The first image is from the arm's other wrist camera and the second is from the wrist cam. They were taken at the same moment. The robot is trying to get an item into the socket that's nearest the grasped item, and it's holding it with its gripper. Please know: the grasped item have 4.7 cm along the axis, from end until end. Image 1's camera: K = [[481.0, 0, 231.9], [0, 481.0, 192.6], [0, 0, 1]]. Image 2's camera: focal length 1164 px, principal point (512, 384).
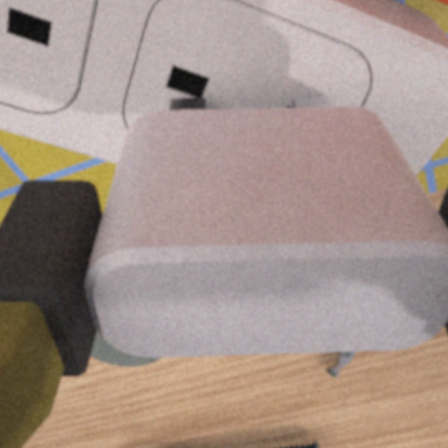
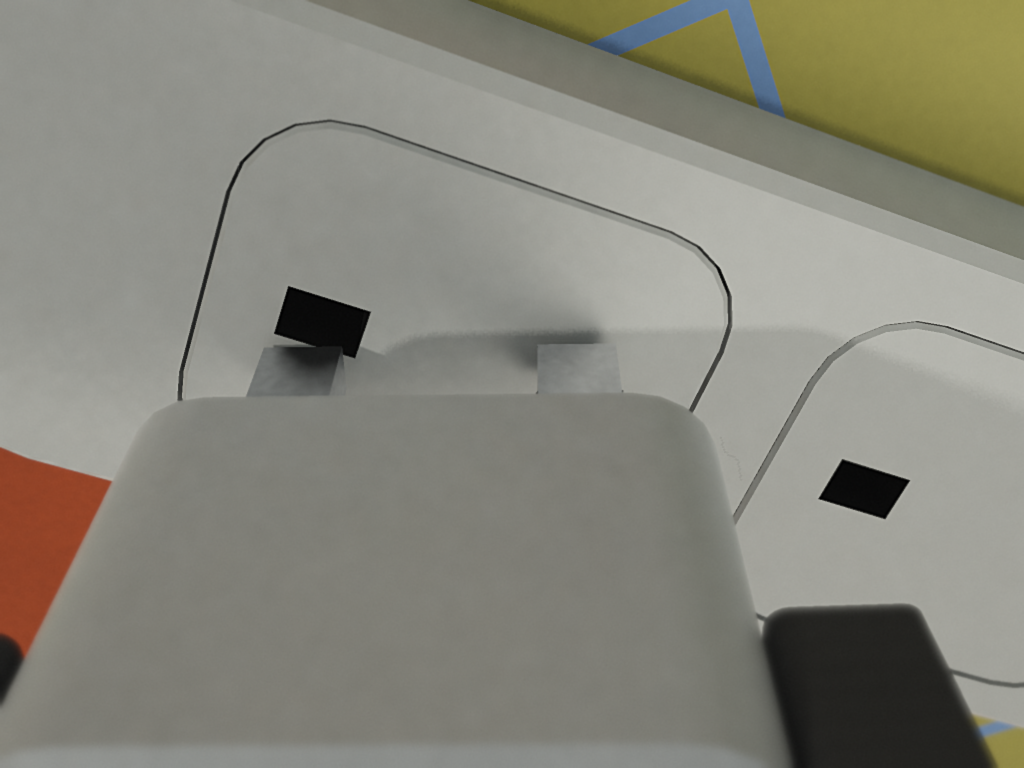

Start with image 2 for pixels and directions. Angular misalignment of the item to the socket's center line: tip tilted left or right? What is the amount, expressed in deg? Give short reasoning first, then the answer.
Tip at (441, 363)
30 mm back along its center line: (410, 625)
If it were straight, that would be at (427, 606)
The difference has a component of 15.5 px left
At about 16.83 px/mm, that's 15.5 / 16.83 = 0.9 mm
Its back end leans asin(0.9 / 30) = 2° that way, so its tip points right
Answer: 2 degrees right
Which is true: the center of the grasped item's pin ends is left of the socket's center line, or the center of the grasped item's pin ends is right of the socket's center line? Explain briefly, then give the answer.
Tip at (441, 363), socket at (451, 362)
Gap along the axis ≈ 0.7 mm
Pushed straight in, it lands at (441, 359)
Its miss has a component of 10.7 px left
Scale that way ≈ 12.18 px/mm
Offset = 10.7 / 12.18 = 0.9 mm
Answer: left
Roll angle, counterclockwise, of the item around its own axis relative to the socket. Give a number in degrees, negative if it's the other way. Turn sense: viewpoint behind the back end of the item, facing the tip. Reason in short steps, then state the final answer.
Across its tip, its midline runs from (268, 365) to (614, 361)
Matched to the socket, that would run from (272, 310) to (601, 414)
So it's rolled about 21° counterclockwise
Answer: 21
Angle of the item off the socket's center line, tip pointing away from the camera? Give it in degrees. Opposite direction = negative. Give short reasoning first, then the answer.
If it were straight, the item would be seen about 29° from end-on
It's seen about 32° from end-on
Its back end leans 32 - 29 = 3° farther from the camera, so its tip points closer to the camera
Answer: -3
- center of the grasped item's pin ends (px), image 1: (249, 106)
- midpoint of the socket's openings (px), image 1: (244, 102)
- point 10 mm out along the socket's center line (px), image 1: (245, 131)
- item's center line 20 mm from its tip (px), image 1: (257, 166)
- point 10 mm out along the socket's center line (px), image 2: (449, 426)
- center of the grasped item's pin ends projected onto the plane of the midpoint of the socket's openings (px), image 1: (248, 104)
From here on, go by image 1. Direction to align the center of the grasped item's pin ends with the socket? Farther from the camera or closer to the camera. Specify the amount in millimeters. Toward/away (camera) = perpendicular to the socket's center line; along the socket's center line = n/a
0.4 mm closer
